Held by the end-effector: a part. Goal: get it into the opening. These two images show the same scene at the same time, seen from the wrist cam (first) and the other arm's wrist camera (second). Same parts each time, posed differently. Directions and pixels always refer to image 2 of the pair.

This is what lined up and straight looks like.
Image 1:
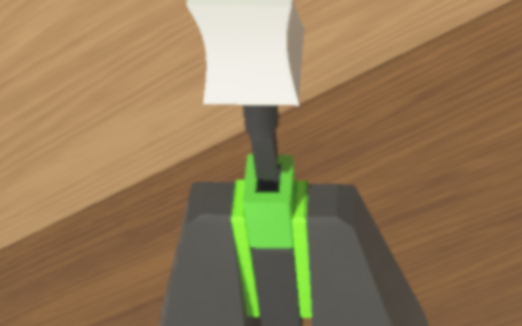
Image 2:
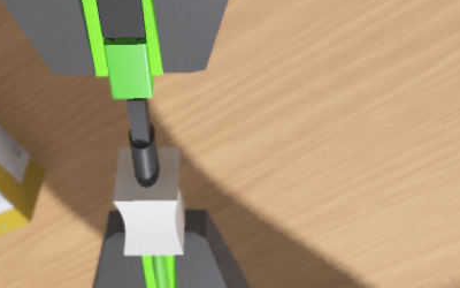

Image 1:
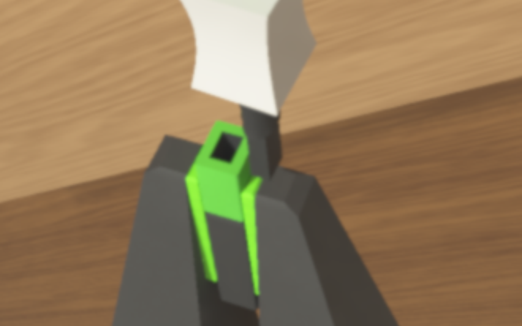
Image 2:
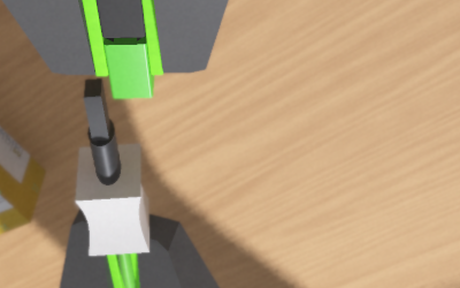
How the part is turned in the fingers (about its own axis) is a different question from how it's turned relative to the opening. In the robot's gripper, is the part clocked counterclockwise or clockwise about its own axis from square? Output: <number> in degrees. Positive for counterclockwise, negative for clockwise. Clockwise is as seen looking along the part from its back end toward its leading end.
-21
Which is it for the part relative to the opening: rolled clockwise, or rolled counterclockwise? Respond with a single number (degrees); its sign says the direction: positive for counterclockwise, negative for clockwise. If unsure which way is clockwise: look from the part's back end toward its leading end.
-4
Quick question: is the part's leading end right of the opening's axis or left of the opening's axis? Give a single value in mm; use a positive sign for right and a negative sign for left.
-7.6
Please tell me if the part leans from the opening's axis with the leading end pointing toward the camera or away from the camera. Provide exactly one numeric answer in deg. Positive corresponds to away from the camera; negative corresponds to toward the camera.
0
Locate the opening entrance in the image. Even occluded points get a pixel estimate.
[134, 80]
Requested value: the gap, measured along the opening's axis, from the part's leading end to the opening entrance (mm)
0.1 mm
